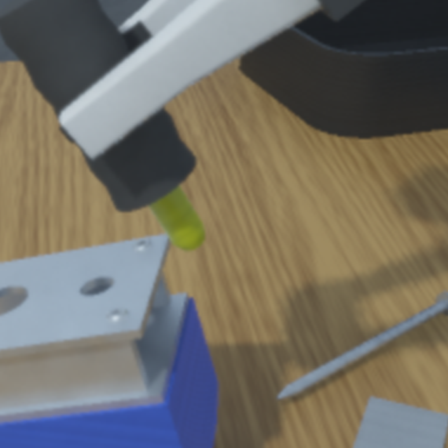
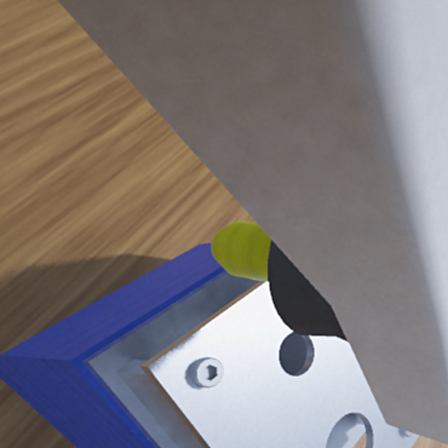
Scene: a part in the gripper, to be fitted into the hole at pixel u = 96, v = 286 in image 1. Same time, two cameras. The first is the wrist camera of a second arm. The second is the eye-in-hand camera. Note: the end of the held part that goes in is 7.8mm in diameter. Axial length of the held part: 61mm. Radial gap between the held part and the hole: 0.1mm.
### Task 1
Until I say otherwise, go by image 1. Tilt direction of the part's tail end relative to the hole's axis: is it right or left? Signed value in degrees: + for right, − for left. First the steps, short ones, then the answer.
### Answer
Tip at (194, 244)
50 mm back along its center line: (65, 40)
If it were straight, that would be at (129, 11)
The difference has a component of 69.9 px left
At about 5.31 px/mm, that's 69.9 / 5.31 = 13.2 mm
Its tail end leans asin(13.2 / 50) = 15° that way, so its tip points right
Final answer: -15
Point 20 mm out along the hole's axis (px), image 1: (68, 204)
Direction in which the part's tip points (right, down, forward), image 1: [0.51, 0.74, 0.43]
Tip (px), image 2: (225, 246)
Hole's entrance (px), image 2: (297, 353)
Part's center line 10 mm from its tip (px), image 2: (283, 256)
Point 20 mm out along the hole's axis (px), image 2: (387, 357)
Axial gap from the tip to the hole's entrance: 4.1 mm
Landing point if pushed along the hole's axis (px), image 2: (208, 248)
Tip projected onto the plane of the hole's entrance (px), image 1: (199, 260)
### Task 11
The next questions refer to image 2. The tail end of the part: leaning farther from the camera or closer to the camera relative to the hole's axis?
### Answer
Farther
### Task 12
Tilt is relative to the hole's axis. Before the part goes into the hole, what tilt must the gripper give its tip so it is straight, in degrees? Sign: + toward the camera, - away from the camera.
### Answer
-11°
